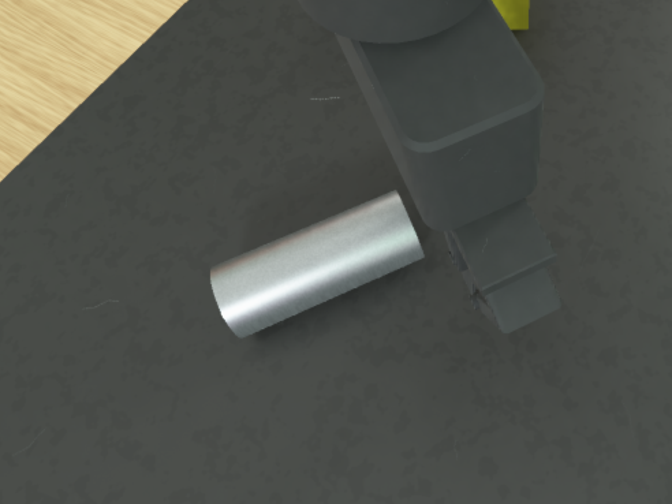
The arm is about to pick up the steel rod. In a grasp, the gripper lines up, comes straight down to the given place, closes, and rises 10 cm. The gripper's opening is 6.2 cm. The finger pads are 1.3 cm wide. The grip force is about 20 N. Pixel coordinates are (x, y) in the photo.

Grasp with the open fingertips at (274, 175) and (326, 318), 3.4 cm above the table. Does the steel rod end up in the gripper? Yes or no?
No
